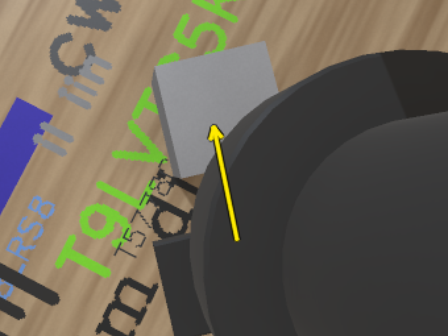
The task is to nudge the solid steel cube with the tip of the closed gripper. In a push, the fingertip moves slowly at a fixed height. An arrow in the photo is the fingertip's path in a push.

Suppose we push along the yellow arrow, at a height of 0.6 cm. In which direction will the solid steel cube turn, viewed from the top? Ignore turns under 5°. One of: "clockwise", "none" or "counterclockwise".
none

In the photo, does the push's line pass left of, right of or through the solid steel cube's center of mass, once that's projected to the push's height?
Through it

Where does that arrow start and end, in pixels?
From [236, 239] to [213, 127]
